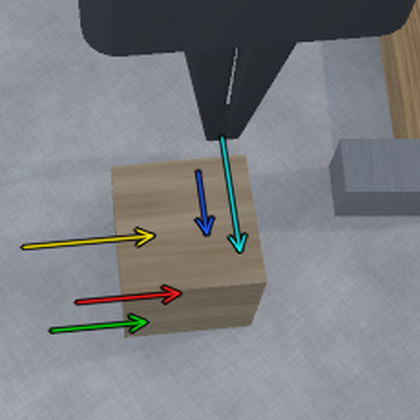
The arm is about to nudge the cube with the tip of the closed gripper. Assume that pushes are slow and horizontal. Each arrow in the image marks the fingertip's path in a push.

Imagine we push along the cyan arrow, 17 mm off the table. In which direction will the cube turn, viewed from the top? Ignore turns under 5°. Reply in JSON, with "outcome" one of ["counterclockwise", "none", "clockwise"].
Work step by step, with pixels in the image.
The push goes from (222, 137) to (239, 250).
In the image, it goes mostly down.
The center of mass is at (183, 248). Projected to the push's height, it's at (181, 260).
The push's line passes right of the center of mass.
Pushing down, right of the center of mass, turns it clockwise.
Answer: {"outcome": "clockwise"}
